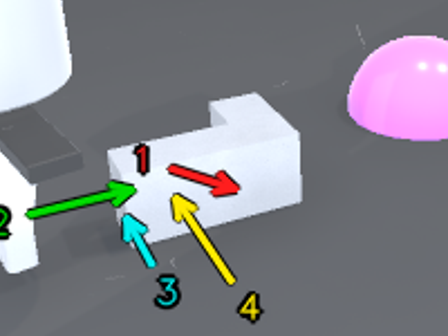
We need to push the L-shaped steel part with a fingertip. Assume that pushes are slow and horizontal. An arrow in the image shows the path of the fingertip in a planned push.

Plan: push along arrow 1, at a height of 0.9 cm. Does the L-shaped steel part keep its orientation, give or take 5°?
No
